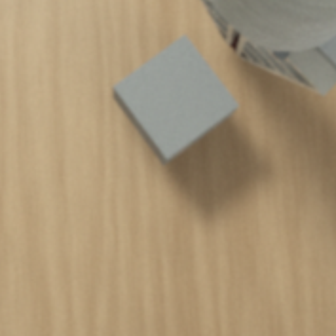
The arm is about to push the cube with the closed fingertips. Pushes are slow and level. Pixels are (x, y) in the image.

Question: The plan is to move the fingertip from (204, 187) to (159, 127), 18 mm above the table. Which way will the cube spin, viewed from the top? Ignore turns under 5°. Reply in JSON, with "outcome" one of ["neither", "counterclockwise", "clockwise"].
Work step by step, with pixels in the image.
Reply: In the image, it goes mostly up.
The center of mass is at (173, 101).
The push's line passes left of the center of mass.
Pushing up, left of the center of mass, turns it clockwise.
Answer: {"outcome": "clockwise"}
